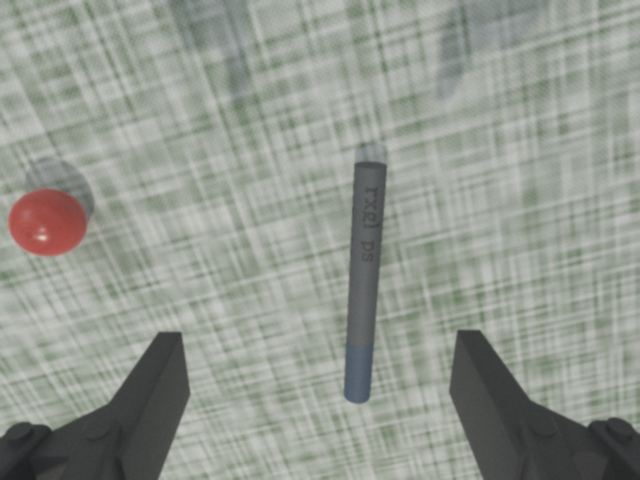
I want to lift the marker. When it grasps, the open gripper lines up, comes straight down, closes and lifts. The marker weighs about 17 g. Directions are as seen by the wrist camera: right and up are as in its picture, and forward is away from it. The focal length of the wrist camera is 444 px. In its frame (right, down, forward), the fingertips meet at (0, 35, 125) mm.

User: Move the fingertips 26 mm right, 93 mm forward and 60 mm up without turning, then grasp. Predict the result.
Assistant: It's held firmly, and lifts cleanly.
